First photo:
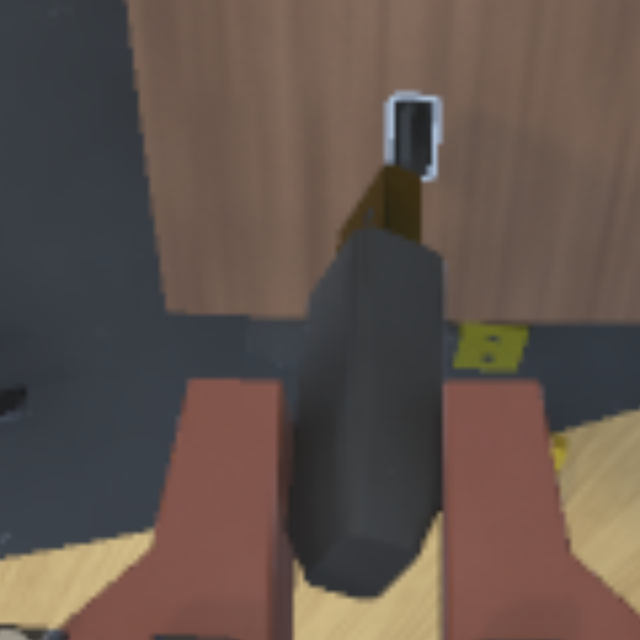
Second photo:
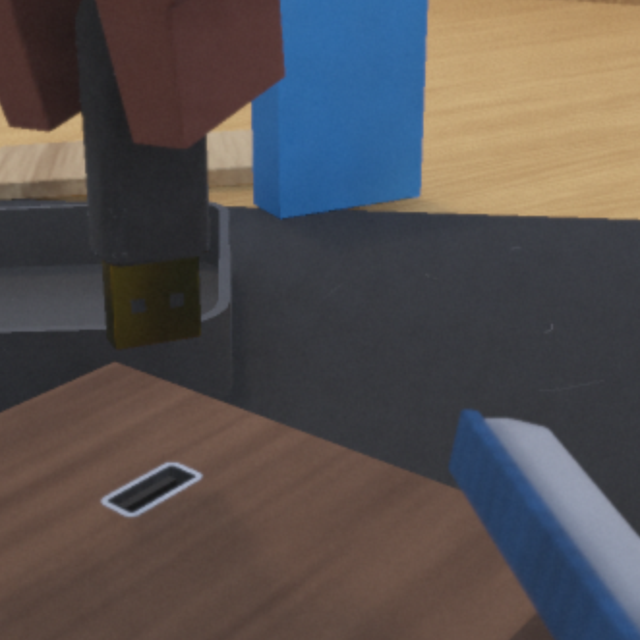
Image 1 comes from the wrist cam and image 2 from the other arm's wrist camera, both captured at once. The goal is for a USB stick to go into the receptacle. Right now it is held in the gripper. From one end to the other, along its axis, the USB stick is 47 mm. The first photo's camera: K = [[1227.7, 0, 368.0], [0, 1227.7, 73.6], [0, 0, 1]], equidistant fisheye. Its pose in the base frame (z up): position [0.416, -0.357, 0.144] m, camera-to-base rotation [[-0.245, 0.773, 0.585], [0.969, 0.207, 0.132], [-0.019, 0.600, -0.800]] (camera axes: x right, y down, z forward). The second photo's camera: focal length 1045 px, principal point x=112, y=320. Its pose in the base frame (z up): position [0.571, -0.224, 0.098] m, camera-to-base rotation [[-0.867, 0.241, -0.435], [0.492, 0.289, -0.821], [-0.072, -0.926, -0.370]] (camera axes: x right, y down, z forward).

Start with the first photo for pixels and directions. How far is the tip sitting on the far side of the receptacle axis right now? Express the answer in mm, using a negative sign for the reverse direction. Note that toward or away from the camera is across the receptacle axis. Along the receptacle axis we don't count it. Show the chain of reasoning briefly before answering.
The first photo: tip at x=379, y=204, receptacle at x=412, y=138
The second photo: tip at x=154, y=338, receptacle at x=152, y=488
Let g be the gap along the axis, d the offset away from the first photo's camera, and s the offset to the right in the first photo
s ≈ -3.9 mm
In the first photo it looks 7.3 mm out along the axis: 0.64 g + 0.77 d + 0.02 s = 7.3
In the second photo it looks 19.7 mm out along the axis: 0.86 g - 0.36 d - 0.37 s = 19.7
Solving: g = 18.7 mm, d = -6.0 mm
So: -6.0
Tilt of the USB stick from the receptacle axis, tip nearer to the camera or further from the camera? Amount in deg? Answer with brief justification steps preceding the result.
If it were straight, the USB stick would be seen about 43° from end-on
It's seen about 41° from end-on
Its back end leans 43 - 41 = 2° nearer to the camera, so its tip points further from the camera
So: further, 2 degrees
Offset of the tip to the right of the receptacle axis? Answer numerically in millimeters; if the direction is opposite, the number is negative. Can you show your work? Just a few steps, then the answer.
Tip at x=379, y=204, receptacle at x=412, y=138
Gap along the axis ≈ 18.7 mm
Pushed straight in, it lands at x=381, y=100
Its miss has a component of 31.7 px to the left
Scale that way ≈ 8.03 px/mm
Offset = 31.7 / 8.03 = 3.9 mm
So: -3.9
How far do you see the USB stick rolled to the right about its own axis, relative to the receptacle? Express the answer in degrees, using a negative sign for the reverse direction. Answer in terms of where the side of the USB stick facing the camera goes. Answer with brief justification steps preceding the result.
Across its tip, its midline runs from x=361, y=196 to x=397, y=211
Matched to the receptacle, that would run from x=359, y=203 to x=399, y=204
So it's rolled about 26° to the right
So: 26
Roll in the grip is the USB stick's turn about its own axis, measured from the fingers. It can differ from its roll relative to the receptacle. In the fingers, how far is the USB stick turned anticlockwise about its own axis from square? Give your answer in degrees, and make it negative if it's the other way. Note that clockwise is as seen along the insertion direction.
-29
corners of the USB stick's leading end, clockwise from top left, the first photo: x=386, y=159, x=422, y=175, x=372, y=245, x=337, y=231
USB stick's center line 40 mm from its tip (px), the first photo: x=364, y=498
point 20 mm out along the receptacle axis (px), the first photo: x=414, y=250
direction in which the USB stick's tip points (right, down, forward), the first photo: [0.04, -0.57, 0.82]
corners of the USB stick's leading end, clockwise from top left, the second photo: x=106, y=340, x=190, y=326, x=202, y=337, x=115, y=351
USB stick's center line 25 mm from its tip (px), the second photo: x=145, y=152
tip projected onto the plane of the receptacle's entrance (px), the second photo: x=161, y=461
